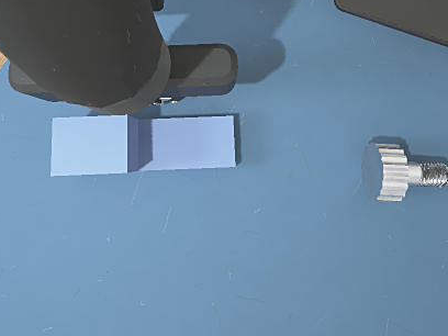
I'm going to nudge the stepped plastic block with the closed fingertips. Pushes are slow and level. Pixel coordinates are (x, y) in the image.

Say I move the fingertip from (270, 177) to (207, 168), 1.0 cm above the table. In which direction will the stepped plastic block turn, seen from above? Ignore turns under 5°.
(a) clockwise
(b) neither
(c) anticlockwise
b
